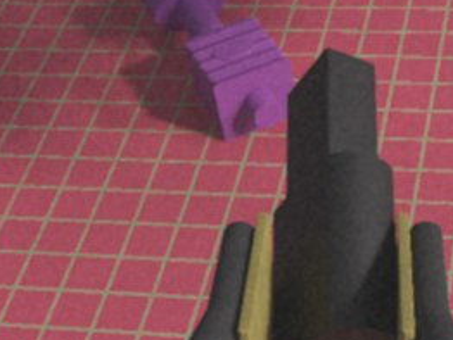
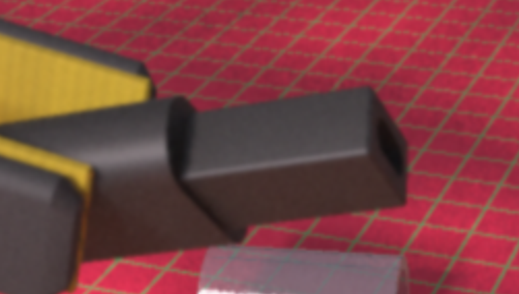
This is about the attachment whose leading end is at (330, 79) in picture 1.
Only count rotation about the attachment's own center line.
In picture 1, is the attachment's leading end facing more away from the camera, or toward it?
away
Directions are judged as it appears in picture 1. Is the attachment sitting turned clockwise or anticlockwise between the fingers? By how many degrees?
clockwise, 30.7°
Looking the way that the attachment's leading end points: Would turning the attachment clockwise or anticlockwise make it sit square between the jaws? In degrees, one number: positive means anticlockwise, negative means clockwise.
30.7
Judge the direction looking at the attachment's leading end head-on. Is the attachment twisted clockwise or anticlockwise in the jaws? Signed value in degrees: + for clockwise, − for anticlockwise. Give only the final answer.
-30.7
